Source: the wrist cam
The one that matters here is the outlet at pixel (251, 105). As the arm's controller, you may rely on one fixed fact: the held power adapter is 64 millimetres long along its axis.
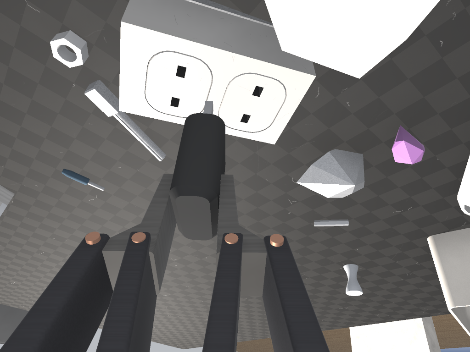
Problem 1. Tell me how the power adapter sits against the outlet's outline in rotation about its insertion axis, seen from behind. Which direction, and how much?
Counterclockwise, 16 degrees
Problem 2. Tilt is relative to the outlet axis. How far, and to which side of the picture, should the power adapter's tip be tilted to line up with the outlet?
3° to the left
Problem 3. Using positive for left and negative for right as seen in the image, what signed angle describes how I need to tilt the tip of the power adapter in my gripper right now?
3°
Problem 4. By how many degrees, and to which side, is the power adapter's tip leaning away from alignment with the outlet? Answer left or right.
3 degrees, right
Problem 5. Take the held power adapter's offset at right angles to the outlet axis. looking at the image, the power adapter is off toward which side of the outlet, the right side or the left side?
the left side
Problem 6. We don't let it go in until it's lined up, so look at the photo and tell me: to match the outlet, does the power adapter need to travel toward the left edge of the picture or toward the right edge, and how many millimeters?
Toward the right edge, 23.6 mm
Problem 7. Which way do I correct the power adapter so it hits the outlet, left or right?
right
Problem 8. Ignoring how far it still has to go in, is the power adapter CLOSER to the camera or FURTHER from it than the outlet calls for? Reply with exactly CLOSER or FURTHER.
CLOSER
